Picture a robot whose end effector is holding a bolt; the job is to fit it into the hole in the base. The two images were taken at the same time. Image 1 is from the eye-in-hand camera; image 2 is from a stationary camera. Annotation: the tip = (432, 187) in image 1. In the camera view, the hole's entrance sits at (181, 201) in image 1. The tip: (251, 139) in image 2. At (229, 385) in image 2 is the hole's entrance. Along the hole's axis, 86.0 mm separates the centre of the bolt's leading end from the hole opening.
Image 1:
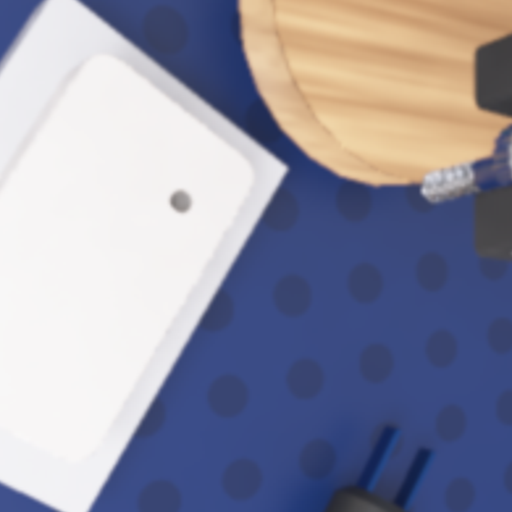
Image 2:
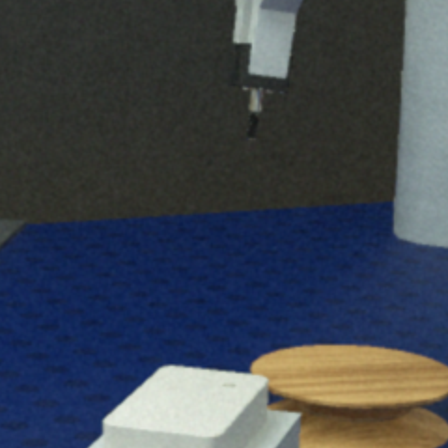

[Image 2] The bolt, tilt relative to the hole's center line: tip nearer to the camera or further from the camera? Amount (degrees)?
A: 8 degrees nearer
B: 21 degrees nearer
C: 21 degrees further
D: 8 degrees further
A

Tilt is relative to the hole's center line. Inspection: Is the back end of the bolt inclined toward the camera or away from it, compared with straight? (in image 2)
The back end is inclined 8° away from the camera.

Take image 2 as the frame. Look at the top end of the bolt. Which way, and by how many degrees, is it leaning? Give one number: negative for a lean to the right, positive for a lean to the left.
-5°

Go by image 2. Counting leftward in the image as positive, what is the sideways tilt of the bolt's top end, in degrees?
-5°

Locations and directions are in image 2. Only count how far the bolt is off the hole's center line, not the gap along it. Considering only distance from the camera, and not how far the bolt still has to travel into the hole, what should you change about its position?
Move it farther from the camera

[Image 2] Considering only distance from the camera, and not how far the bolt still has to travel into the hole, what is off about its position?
It is too close to the camera

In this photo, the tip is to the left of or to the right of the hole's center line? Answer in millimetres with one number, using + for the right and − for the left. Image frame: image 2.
3.9
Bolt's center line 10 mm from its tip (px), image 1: (486, 173)
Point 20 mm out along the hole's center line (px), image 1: (219, 193)
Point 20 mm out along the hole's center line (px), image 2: (231, 329)
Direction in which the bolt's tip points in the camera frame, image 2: [-0.13, 0.98, 0.13]
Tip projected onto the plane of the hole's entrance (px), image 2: (240, 388)
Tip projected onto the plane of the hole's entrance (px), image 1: (194, 223)
